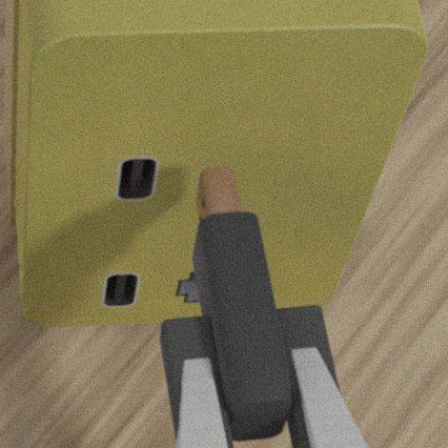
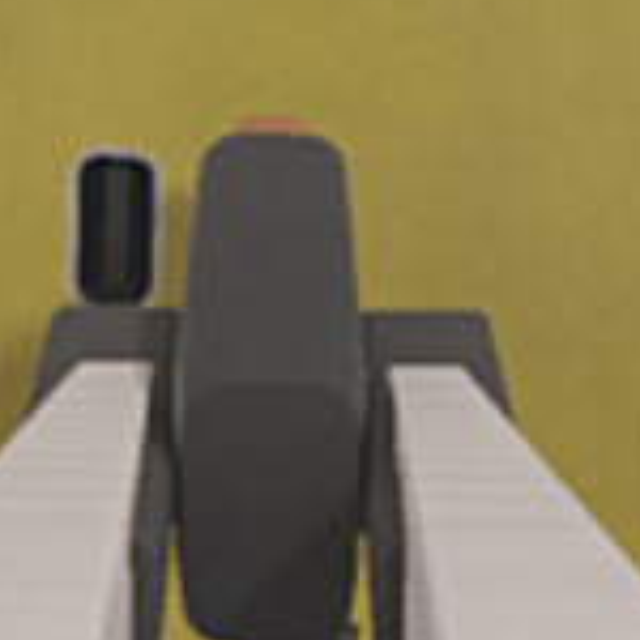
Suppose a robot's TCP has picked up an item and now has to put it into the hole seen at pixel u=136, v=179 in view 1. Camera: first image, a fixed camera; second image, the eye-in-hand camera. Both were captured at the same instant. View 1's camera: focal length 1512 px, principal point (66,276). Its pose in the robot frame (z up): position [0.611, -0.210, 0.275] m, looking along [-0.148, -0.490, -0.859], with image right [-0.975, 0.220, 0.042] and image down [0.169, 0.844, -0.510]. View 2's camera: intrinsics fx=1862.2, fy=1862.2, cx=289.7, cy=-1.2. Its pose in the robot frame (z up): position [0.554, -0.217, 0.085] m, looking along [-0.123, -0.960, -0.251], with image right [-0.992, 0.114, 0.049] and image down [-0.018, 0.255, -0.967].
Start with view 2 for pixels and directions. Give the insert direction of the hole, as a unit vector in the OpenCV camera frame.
[0.04, -0.25, 0.97]
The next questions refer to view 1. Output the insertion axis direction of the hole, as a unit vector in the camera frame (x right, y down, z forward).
[-0.07, -0.86, 0.51]
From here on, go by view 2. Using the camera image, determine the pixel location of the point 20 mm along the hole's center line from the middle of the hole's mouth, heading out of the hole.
(83,325)
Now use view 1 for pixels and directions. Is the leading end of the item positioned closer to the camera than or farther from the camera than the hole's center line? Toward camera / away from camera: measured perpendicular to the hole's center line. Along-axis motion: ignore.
Closer
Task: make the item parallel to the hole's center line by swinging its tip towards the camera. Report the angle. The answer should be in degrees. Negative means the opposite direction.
-2
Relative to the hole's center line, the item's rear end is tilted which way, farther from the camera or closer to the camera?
Farther
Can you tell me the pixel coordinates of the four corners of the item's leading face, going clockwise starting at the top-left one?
(200,167), (235,164), (227,203), (194,206)
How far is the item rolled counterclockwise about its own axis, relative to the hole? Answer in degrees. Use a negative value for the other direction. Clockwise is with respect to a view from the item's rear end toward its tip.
+2
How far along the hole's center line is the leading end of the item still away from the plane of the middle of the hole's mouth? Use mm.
7.2 mm
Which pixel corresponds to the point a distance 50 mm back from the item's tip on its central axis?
(258,418)
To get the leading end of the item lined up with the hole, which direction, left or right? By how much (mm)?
Left, 15.1 mm
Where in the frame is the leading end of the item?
(214,185)
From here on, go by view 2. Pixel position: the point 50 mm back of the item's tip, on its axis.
(268,513)
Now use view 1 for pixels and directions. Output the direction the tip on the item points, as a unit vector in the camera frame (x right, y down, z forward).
[-0.11, -0.87, 0.48]
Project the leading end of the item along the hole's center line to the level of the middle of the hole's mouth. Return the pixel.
(209,156)
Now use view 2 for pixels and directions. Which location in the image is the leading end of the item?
(272,192)
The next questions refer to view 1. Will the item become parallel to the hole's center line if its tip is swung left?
No
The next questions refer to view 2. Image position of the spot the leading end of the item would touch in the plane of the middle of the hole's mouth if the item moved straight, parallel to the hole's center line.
(276,164)
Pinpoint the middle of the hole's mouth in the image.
(115,231)
